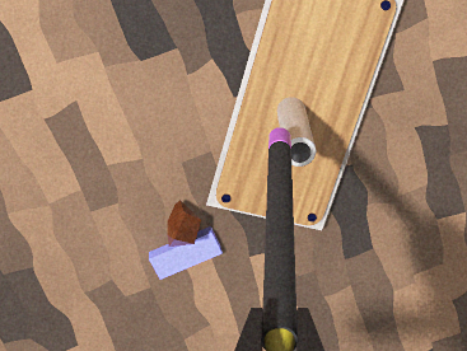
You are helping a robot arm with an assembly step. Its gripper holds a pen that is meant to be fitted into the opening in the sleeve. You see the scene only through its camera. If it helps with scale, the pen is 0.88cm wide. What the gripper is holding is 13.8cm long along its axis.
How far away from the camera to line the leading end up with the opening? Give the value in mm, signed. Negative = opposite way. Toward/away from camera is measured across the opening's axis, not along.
11.8
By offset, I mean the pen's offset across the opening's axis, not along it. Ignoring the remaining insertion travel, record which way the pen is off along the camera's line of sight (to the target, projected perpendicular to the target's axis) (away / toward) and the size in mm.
Toward, 11.8 mm
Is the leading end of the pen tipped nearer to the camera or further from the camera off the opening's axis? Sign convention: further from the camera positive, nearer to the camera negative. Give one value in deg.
1
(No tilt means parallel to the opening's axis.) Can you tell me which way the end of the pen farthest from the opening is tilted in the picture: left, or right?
Left
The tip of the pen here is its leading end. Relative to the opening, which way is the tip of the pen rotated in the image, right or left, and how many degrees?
Right, 4 degrees
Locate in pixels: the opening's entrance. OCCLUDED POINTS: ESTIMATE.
(299, 152)
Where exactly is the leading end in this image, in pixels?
(279, 136)
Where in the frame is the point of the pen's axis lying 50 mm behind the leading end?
(279, 198)
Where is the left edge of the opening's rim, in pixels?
(288, 154)
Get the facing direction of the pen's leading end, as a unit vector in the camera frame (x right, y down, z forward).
[0.01, -0.34, 0.94]
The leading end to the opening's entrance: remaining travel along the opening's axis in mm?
6.5 mm
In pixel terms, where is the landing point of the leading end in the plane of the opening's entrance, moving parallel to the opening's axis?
(278, 129)
